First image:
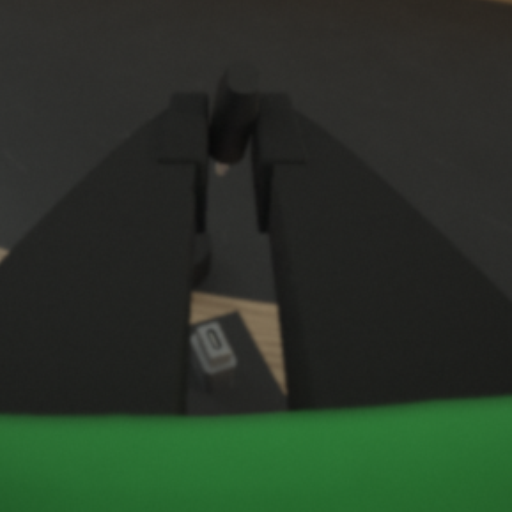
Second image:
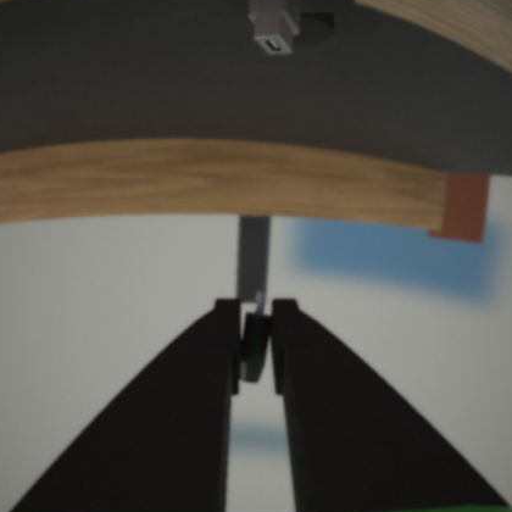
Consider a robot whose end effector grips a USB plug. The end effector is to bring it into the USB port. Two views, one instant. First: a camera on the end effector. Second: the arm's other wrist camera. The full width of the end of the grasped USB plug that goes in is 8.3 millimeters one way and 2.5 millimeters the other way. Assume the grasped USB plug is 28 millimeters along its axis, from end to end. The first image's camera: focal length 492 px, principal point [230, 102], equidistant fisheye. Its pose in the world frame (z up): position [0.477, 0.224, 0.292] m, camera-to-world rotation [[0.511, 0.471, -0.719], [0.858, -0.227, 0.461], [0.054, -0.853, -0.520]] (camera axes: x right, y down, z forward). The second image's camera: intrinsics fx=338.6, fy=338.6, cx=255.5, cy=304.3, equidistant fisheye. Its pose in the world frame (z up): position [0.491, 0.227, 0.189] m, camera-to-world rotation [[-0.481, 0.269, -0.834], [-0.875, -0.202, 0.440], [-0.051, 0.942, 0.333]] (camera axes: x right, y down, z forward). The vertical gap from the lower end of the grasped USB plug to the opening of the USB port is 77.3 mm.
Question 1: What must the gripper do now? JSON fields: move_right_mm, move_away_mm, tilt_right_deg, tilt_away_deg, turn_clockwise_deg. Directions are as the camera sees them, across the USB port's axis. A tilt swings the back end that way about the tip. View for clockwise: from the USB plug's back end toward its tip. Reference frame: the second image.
{"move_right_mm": -0.6, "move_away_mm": -1.7, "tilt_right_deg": 5, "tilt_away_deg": 17, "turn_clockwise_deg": -22}
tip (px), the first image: [221, 161]
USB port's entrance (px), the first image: [214, 339]
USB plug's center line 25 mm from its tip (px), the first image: [239, 88]
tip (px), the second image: [262, 292]
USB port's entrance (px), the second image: [273, 45]
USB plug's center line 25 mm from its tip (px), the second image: [250, 369]
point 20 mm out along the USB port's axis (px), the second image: [270, 105]
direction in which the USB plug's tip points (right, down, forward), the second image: [0.15, -0.99, -0.05]
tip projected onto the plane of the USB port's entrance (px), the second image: [275, 48]
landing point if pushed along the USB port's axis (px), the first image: [212, 335]

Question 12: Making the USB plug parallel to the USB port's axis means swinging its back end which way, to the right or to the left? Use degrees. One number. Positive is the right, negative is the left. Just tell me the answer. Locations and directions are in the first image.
-7

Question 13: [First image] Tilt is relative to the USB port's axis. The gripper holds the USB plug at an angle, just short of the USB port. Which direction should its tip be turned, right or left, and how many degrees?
Right, 7 degrees
